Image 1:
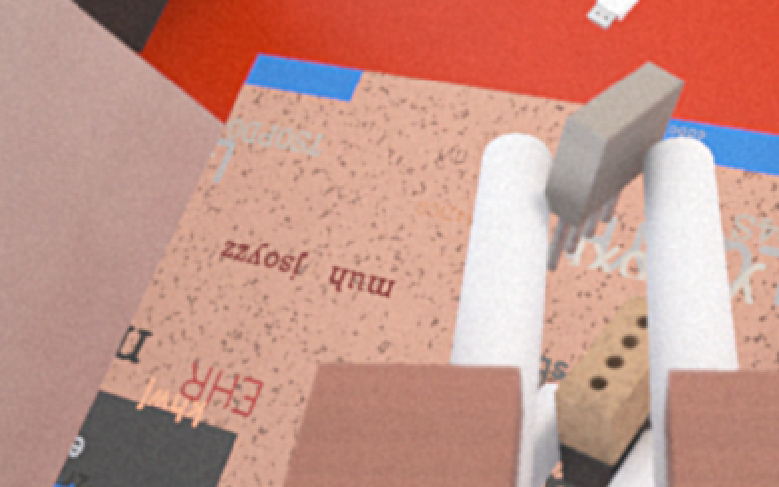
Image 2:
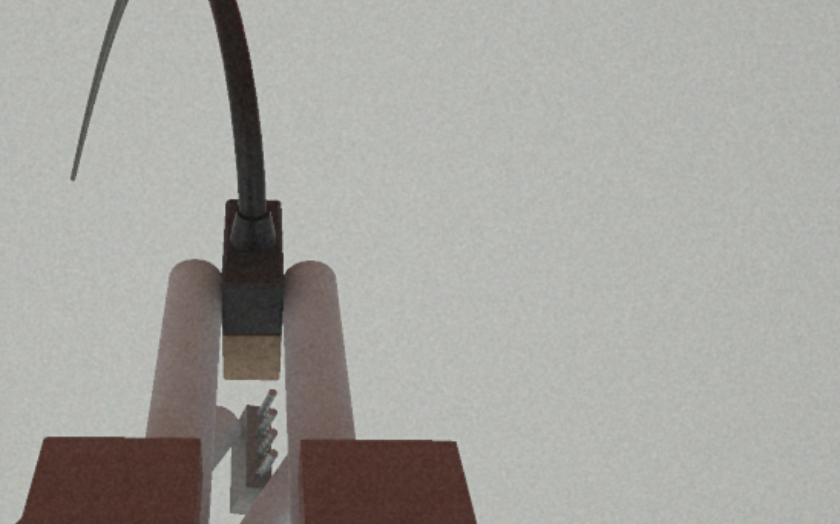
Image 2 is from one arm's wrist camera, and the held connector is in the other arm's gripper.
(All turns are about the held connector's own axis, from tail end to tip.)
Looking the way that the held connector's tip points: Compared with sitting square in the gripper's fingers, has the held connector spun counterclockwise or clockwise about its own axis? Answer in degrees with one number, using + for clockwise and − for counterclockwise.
31.2
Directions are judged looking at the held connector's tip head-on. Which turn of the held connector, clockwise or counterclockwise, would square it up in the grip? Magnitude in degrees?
31.2° clockwise
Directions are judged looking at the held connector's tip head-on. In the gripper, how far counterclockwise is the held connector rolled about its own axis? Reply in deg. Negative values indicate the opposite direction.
31.2
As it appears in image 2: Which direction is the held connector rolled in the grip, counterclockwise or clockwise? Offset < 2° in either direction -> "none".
counterclockwise
